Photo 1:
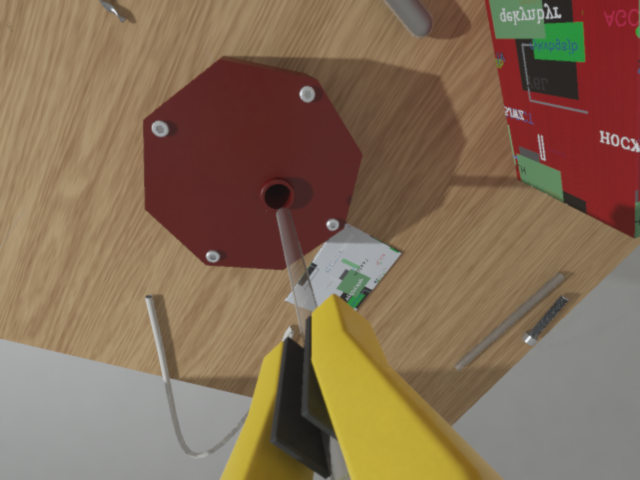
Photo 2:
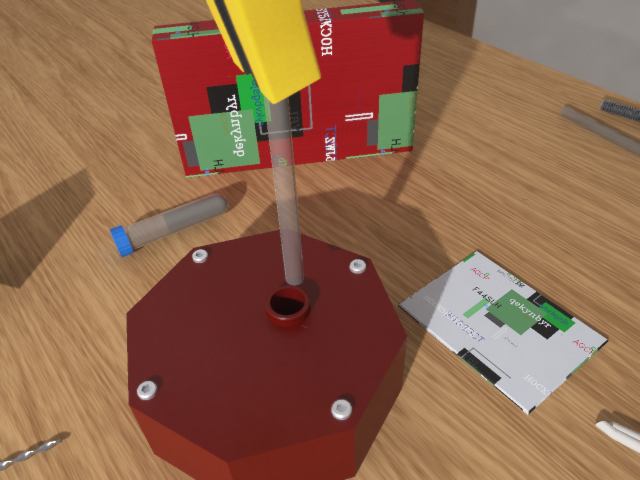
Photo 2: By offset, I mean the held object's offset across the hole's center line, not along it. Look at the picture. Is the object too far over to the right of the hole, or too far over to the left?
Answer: right
